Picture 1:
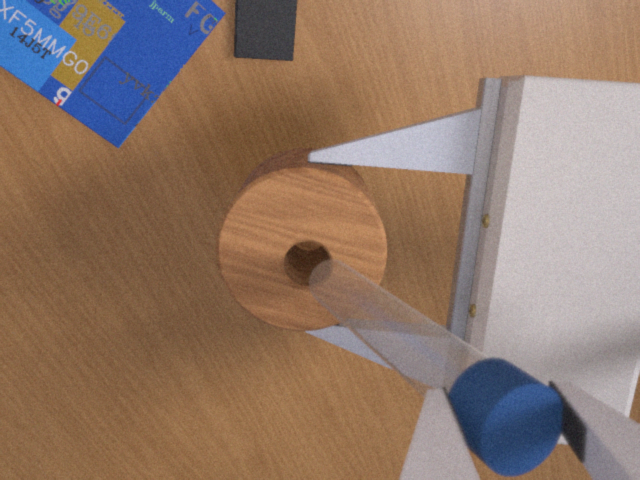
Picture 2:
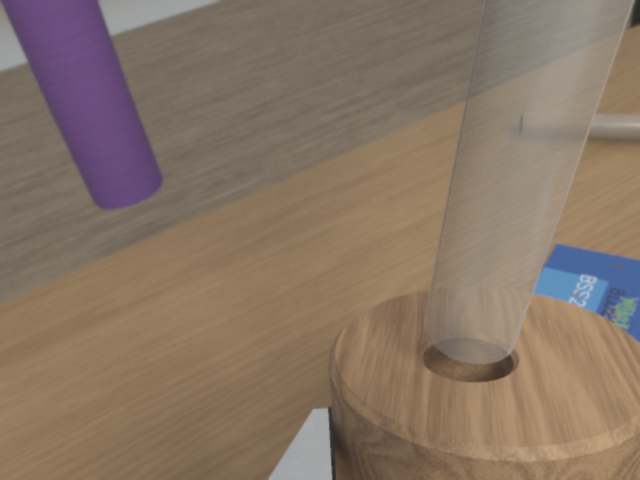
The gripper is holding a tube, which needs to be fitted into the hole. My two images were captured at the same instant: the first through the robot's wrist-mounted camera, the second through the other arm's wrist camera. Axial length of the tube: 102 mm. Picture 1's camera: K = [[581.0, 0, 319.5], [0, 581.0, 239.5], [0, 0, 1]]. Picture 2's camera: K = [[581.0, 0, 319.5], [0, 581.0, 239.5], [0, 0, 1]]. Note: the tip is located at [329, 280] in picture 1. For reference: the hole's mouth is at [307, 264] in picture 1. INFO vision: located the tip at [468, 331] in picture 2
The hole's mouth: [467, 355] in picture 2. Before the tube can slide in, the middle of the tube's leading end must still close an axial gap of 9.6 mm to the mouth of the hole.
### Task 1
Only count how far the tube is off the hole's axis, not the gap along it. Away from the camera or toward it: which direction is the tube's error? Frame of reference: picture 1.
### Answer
Away from the camera.
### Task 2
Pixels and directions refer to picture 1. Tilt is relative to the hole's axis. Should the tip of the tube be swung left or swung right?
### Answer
It should be swung right.
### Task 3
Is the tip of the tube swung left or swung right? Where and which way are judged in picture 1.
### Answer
It's swung left.
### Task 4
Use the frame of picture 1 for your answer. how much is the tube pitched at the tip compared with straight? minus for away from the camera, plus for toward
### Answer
-3°
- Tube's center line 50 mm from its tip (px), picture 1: [396, 332]
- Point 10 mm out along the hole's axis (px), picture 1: [306, 274]
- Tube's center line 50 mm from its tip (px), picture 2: [541, 55]
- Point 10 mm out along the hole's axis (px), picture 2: [468, 308]
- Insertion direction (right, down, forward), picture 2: [0.06, 0.94, 0.32]
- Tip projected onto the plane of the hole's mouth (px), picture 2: [467, 378]
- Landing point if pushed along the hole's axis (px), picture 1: [329, 271]
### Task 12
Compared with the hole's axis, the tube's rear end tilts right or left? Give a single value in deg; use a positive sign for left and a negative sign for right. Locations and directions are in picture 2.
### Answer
-9
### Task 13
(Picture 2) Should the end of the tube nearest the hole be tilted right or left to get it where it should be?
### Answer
right
